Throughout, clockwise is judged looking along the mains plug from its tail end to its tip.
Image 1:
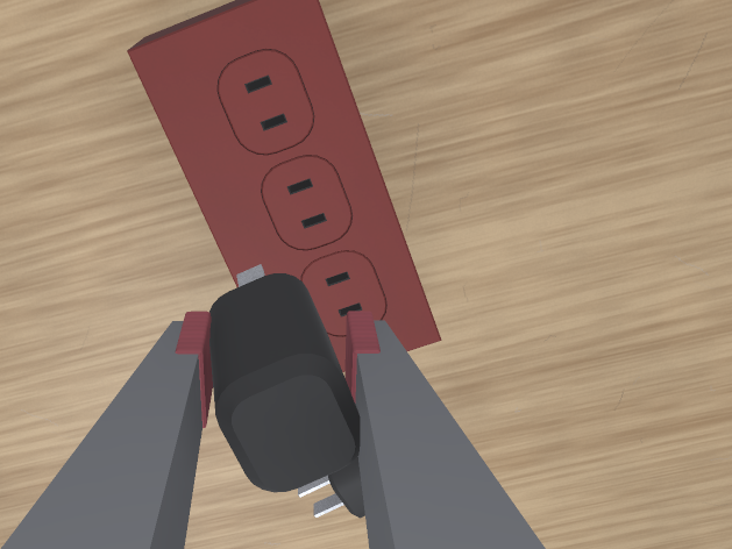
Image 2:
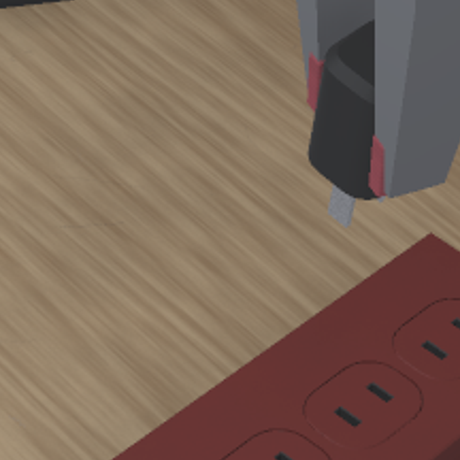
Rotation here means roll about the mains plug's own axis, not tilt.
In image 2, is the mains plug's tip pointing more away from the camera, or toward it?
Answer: Away

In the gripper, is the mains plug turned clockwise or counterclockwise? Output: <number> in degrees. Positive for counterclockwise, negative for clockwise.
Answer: 21.6

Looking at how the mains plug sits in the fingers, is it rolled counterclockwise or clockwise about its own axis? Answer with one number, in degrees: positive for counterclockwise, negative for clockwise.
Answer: 21.6
